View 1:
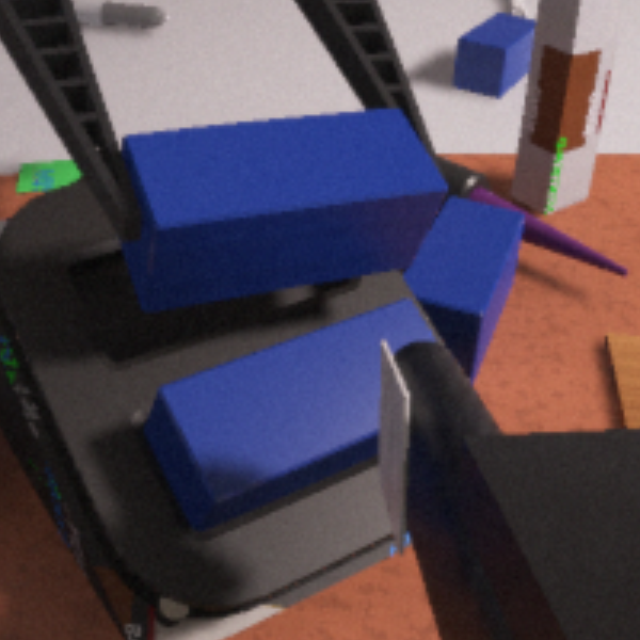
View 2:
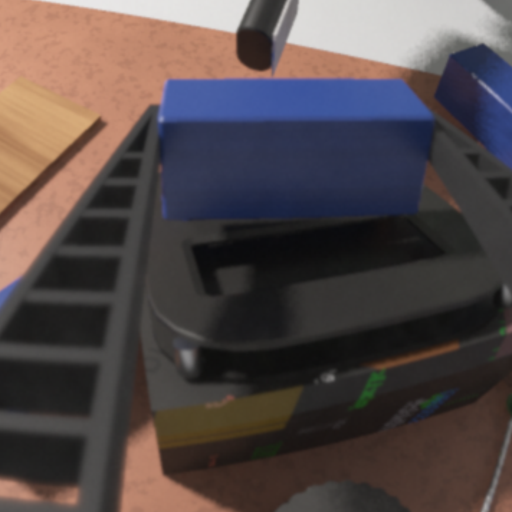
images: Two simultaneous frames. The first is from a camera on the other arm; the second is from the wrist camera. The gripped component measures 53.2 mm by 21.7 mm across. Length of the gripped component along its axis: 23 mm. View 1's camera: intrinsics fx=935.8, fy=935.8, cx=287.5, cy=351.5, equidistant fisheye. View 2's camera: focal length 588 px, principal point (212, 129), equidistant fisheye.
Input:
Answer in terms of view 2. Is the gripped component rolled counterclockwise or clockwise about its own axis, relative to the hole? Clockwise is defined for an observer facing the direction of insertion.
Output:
clockwise
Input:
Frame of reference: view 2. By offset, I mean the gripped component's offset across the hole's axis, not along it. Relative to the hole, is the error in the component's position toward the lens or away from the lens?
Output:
Away from the lens
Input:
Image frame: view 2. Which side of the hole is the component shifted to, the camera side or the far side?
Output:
The far side, 2.2 mm.
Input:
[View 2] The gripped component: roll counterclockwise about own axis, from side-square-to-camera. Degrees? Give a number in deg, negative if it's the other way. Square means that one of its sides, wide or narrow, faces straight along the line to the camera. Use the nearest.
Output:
9
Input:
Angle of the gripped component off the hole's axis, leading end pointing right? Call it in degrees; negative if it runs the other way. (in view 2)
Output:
-3
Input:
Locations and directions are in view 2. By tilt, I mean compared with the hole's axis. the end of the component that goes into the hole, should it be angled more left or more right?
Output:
right
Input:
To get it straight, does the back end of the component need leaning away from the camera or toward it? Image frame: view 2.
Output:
Away from the camera
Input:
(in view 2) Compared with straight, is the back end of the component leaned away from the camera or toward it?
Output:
Toward the camera
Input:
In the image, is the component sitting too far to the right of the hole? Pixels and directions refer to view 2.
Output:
No
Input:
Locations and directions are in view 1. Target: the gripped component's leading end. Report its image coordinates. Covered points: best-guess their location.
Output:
(265, 245)
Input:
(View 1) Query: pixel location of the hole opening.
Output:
(214, 271)
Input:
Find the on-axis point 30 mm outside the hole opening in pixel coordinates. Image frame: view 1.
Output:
(252, 177)
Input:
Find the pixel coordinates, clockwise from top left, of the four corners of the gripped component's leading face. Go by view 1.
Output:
(116, 225), (367, 190), (409, 267), (145, 312)
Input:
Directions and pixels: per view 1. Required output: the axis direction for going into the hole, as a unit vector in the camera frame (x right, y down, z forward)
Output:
[-0.28, 0.46, 0.84]
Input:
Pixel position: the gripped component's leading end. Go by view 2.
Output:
(288, 192)
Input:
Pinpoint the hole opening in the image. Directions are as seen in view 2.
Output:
(317, 248)
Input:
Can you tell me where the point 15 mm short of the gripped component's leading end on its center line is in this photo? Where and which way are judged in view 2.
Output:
(292, 129)
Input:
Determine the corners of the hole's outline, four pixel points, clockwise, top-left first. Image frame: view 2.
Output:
(189, 240), (402, 210), (448, 251), (206, 294)
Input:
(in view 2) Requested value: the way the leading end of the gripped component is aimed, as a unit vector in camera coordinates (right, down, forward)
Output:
[0.00, 0.91, 0.42]
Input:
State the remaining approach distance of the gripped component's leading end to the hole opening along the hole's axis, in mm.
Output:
12.6 mm
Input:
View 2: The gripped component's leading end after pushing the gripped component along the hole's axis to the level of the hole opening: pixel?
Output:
(288, 242)
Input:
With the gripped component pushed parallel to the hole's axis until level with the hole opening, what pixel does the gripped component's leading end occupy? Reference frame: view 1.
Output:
(249, 281)
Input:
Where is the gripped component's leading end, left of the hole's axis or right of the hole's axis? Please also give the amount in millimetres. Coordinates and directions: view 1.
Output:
7.0 mm right
